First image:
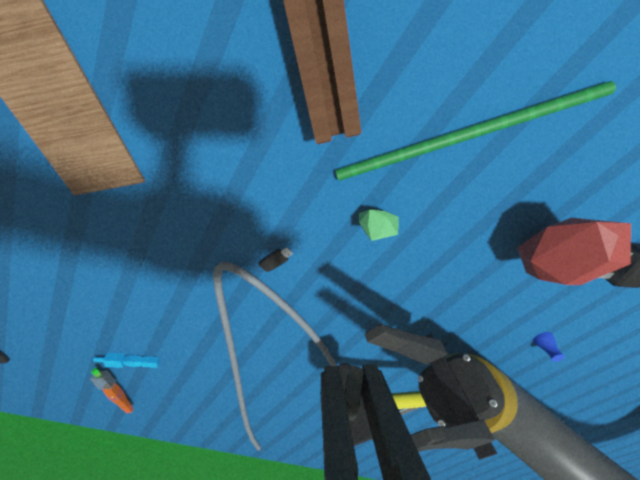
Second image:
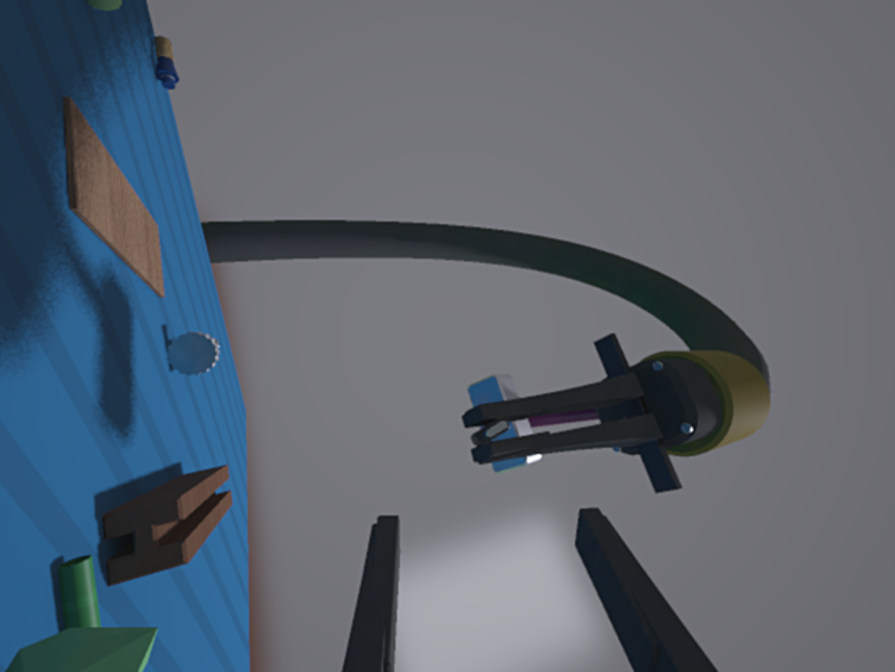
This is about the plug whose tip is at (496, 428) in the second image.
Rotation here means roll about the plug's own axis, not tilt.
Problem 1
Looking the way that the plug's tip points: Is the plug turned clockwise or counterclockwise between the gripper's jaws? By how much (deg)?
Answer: 16° clockwise
